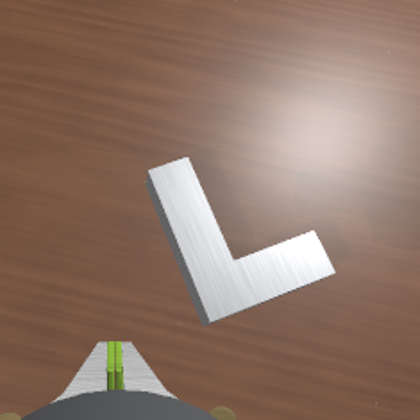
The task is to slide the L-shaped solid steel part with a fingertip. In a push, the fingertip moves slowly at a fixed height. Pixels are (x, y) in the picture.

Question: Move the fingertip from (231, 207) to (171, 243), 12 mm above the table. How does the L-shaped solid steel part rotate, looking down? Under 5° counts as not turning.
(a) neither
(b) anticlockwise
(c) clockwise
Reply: b

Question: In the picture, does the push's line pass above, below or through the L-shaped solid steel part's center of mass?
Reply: Above it

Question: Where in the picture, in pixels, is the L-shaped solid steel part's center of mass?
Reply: (224, 251)

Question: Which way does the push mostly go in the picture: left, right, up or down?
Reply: left
